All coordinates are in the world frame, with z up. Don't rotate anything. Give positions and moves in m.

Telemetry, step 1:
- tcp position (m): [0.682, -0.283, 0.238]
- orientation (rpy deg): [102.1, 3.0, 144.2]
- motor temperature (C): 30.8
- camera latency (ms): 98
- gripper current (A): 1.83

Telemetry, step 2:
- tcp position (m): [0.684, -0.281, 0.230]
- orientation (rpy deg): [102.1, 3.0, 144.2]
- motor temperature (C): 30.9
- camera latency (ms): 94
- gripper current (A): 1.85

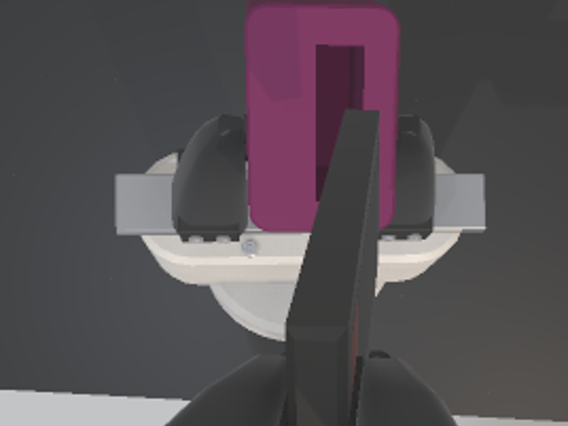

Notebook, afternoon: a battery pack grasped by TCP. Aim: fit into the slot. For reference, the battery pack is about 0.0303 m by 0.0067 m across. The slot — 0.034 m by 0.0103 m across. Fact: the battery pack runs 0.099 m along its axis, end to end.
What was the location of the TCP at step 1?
[0.682, -0.283, 0.238]
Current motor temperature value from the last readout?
30.9 C
